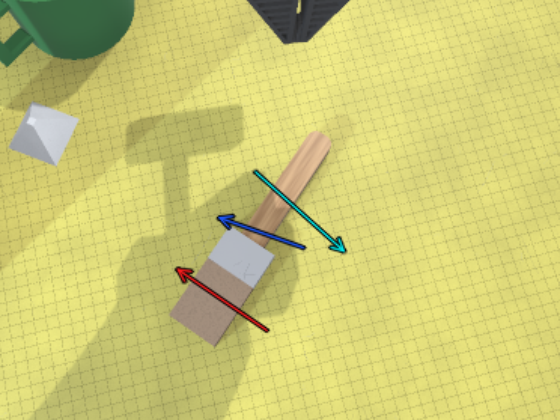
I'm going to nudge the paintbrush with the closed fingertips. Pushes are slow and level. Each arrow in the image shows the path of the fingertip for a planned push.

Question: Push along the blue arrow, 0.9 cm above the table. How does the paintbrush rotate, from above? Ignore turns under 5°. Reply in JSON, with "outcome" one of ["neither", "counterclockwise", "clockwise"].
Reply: {"outcome": "counterclockwise"}
